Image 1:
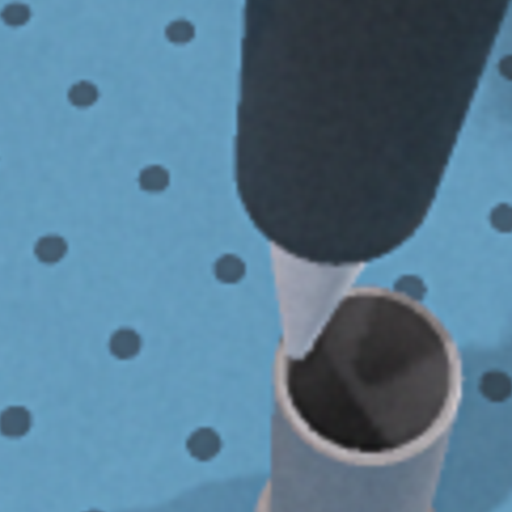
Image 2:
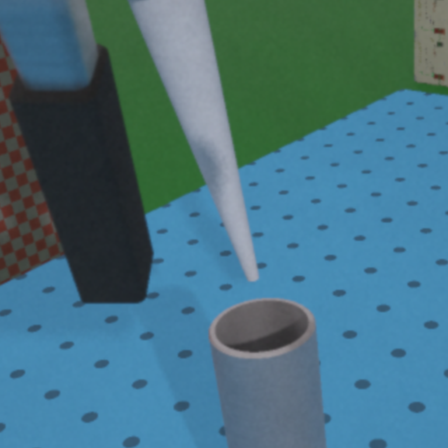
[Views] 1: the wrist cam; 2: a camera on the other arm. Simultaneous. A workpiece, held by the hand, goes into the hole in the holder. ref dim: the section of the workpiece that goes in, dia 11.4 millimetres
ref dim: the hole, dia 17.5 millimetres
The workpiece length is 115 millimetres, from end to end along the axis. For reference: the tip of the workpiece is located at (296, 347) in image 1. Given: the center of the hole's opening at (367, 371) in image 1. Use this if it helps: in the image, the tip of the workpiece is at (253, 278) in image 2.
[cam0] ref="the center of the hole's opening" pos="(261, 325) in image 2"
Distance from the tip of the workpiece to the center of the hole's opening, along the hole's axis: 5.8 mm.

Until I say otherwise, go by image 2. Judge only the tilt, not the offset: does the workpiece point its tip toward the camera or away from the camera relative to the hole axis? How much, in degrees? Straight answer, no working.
Away, 3°

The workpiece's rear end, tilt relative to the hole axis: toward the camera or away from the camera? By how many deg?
Toward, 3°

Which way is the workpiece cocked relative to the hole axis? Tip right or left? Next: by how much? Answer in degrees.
Right, 8°

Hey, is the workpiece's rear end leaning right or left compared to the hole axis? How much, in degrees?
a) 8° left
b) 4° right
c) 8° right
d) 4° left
a

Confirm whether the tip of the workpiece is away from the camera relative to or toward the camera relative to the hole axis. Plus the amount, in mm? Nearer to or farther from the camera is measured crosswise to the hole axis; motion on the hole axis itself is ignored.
Away, 8 mm
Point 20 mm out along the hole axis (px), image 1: (379, 292)
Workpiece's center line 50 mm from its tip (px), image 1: (331, 188)
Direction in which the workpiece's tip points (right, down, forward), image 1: [-0.05, 0.43, 0.90]
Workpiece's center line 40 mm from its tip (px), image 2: (189, 73)
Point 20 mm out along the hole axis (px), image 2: (249, 227)
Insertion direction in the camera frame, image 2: [0.08, 0.85, 0.53]
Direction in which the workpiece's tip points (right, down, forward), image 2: [0.21, 0.79, 0.57]
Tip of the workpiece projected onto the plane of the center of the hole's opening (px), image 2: (256, 304)
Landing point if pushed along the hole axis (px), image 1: (295, 369)
